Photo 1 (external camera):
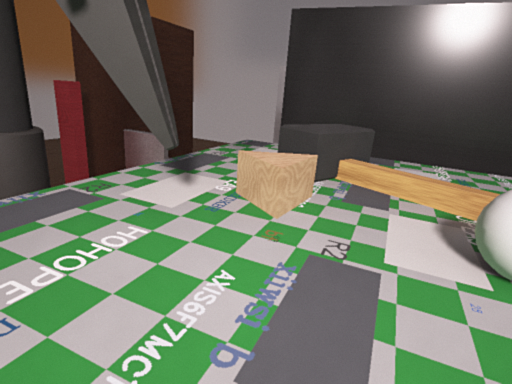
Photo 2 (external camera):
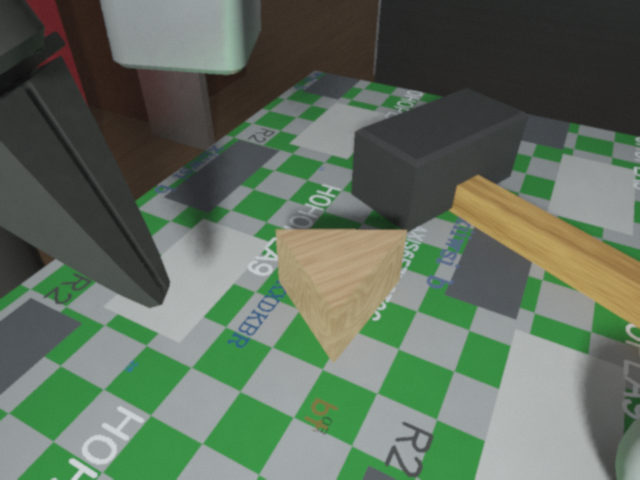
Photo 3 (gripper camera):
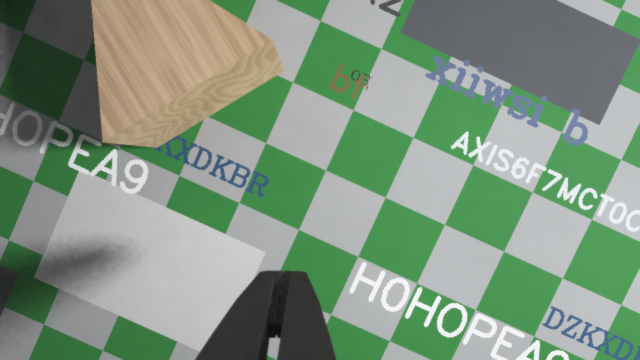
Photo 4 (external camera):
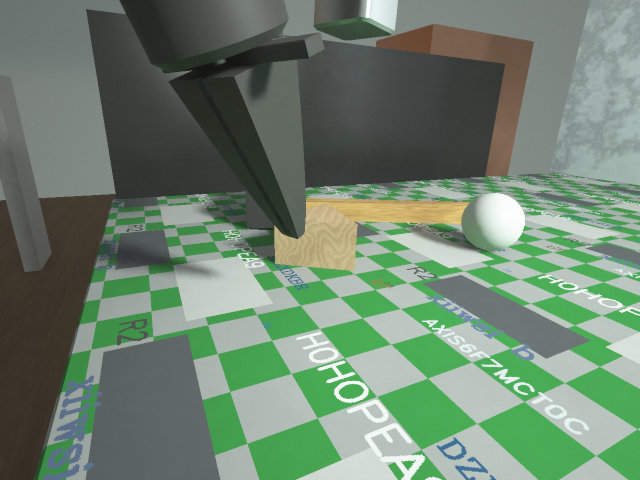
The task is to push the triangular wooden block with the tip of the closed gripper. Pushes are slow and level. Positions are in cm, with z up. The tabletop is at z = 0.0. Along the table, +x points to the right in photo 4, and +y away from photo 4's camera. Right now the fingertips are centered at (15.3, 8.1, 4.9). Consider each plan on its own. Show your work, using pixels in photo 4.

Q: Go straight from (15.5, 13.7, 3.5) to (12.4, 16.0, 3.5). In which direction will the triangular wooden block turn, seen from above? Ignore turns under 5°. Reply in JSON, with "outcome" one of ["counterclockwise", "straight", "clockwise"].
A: Center of mass: (318, 236)
Path: (301, 229) to (265, 220)
Looking along the push, its line passes 3.3 cm left of the center of mass.
Pushing on the left turns it clockwise.
Answer: {"outcome": "clockwise"}

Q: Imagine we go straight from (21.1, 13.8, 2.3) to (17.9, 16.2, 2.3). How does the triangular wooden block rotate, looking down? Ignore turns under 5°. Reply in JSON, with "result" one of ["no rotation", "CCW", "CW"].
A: Center of mass: (318, 236)
Path: (373, 245) to (331, 235)
Looking along the push, its line passes 0.2 cm right of the center of mass.
The fingertip meets that side 55° from head-on, so it slides along it, and the force ends up left of the center of mass.
That turns it clockwise.
Answer: {"result": "CW"}

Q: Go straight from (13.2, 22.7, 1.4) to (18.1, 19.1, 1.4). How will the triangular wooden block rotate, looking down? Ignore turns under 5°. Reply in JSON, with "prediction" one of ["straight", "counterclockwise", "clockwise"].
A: Center of mass: (318, 236)
Path: (283, 222) to (331, 235)
Looking along the push, its line passes 2.6 cm left of the center of mass.
Pushing on the left turns it clockwise.
Answer: {"prediction": "clockwise"}
